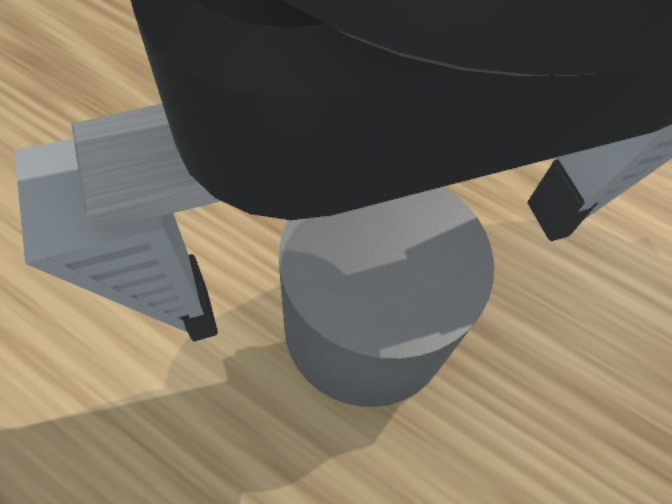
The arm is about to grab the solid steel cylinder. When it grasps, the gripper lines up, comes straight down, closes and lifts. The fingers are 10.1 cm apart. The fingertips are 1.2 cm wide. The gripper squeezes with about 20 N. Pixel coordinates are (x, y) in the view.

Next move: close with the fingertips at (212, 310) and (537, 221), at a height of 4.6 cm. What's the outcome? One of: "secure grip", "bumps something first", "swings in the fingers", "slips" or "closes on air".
secure grip
